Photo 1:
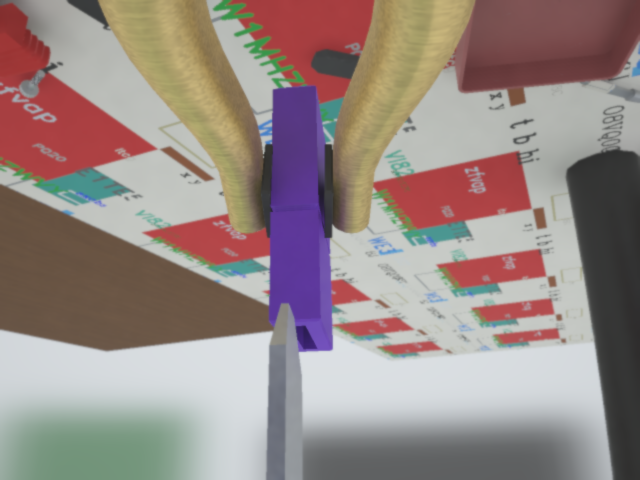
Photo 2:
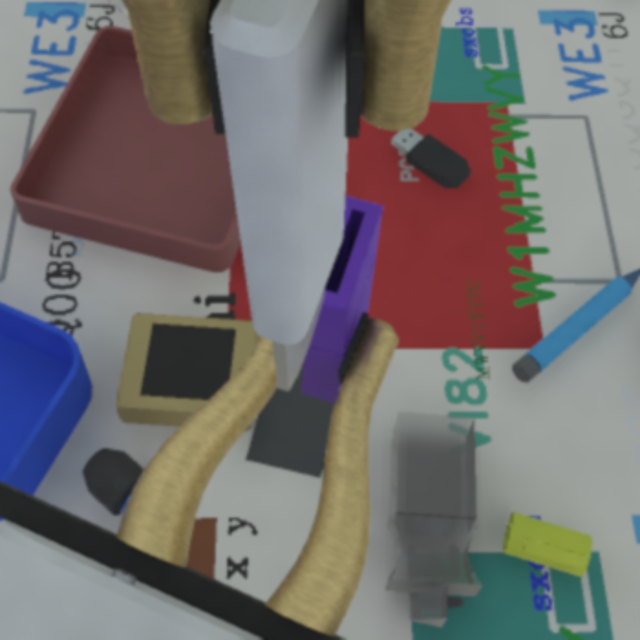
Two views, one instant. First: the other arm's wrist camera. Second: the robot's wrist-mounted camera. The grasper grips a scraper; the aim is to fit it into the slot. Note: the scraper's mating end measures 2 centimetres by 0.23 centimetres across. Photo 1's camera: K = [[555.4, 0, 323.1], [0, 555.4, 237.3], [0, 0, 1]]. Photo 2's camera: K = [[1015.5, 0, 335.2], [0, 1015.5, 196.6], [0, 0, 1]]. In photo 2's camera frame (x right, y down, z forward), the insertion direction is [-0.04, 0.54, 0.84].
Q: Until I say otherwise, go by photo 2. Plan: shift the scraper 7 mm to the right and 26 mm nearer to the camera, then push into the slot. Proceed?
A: Not yet. That move goes the wrong way. Swing the scraper's back end 3° further from the camera, pivoting on its tip. Move the scraper 7 mm to the right and 26 mm further from the camera. Then slide it straight in.
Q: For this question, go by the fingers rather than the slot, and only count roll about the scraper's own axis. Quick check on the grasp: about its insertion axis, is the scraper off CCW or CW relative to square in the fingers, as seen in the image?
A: CW
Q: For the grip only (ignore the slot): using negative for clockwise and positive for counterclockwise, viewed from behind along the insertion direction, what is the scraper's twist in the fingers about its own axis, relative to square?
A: -17°
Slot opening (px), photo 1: (304, 338)
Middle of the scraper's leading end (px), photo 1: (287, 311)
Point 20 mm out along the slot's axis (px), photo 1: (305, 445)
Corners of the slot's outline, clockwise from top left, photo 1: (288, 326), (305, 325), (317, 348), (303, 349)
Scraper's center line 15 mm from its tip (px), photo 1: (287, 412)
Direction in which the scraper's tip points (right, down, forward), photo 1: [-0.02, -0.90, 0.44]
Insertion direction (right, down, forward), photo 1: [-0.02, -0.92, 0.39]
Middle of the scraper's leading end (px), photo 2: (301, 357)
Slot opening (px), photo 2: (344, 250)
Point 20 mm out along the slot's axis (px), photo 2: (349, 198)
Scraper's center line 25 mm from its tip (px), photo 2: (299, 305)
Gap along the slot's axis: 2 mm
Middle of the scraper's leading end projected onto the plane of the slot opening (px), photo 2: (301, 360)
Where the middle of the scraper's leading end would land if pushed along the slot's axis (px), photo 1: (287, 300)
